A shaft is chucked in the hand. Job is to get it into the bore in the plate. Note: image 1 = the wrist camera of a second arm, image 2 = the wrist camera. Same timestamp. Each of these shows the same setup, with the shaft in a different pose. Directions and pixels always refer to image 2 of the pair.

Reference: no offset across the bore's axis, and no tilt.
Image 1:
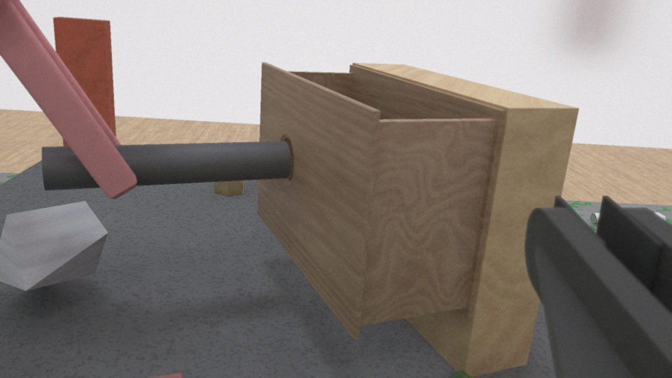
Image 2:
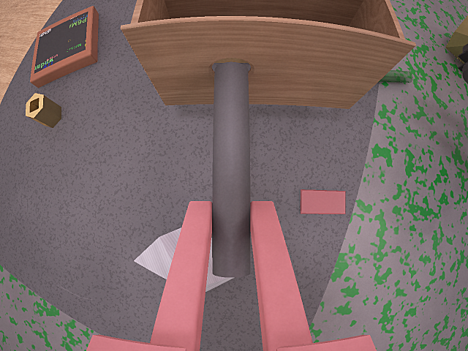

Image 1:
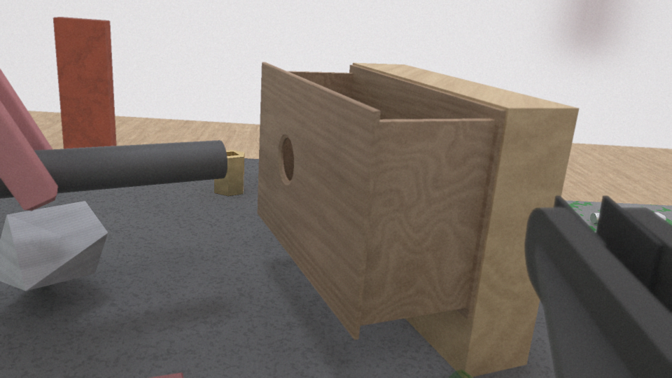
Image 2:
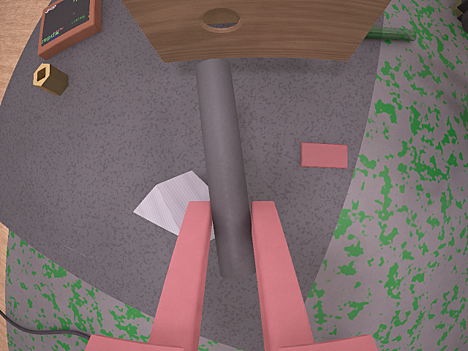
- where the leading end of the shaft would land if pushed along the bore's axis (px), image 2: (213, 21)

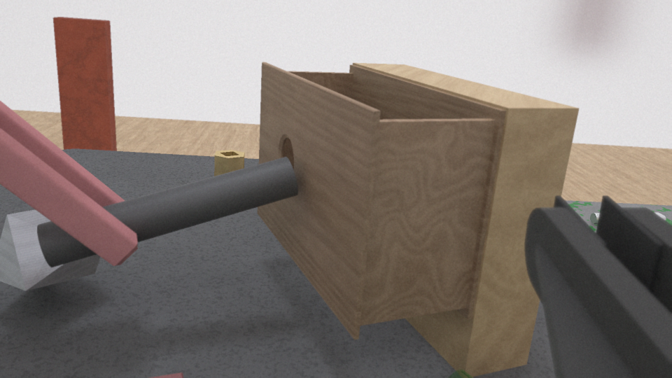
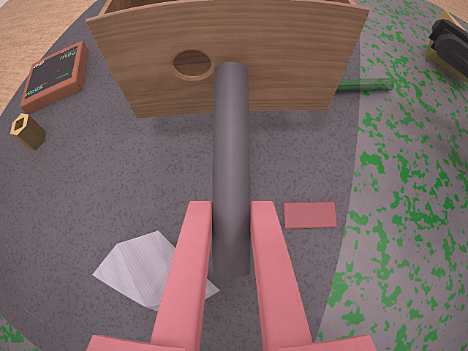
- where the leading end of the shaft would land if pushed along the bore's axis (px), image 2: (231, 65)

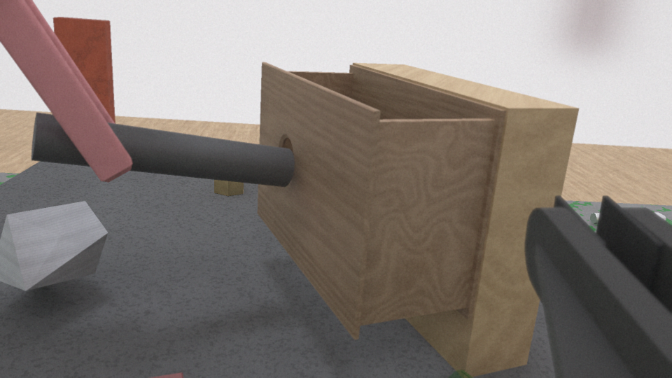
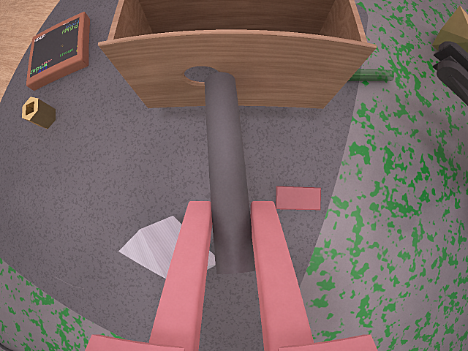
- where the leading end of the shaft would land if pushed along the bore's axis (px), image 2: (220, 77)

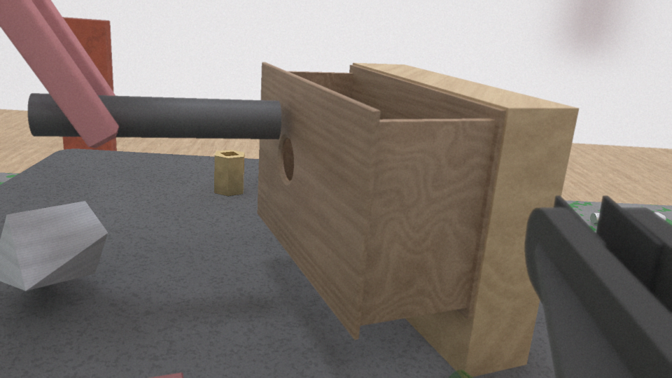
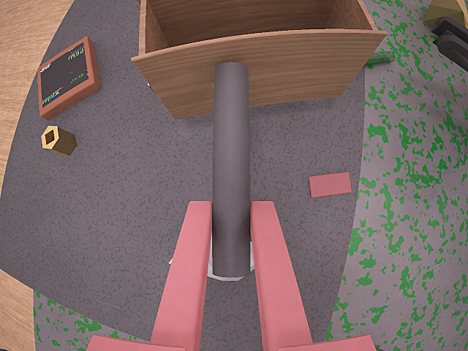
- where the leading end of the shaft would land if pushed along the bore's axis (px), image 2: (230, 63)

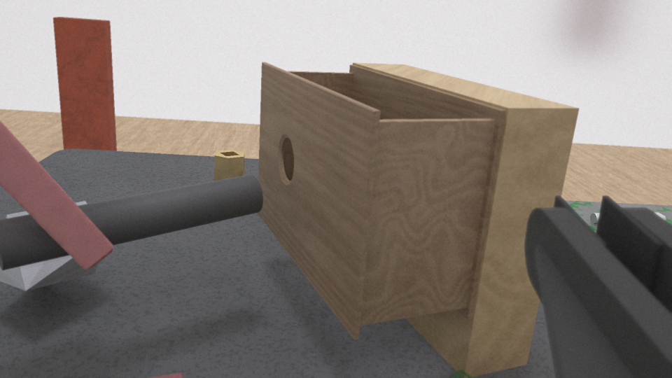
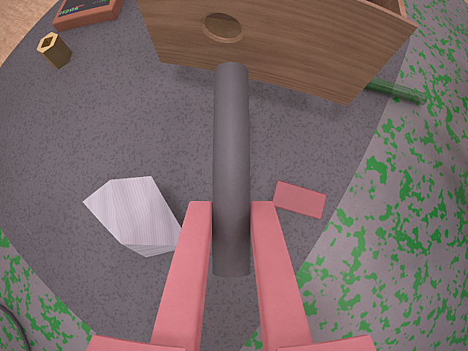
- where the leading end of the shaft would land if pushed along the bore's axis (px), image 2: (239, 46)
